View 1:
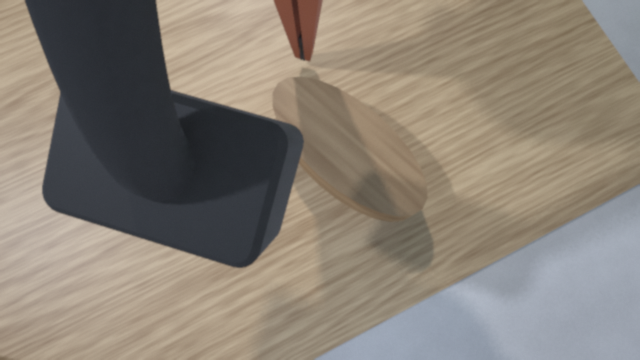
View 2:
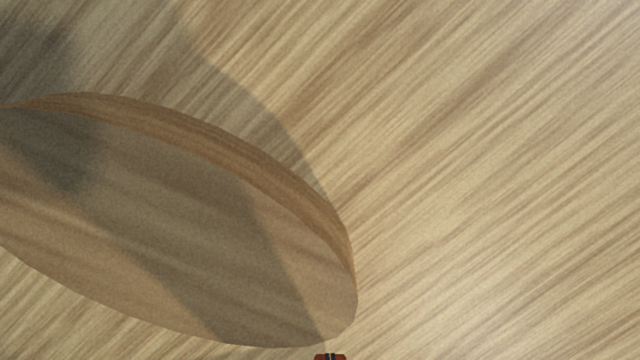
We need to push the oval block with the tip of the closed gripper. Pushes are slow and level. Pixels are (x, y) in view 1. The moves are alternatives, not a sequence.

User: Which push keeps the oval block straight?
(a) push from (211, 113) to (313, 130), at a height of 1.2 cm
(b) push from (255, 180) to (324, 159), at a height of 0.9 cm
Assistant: (b)
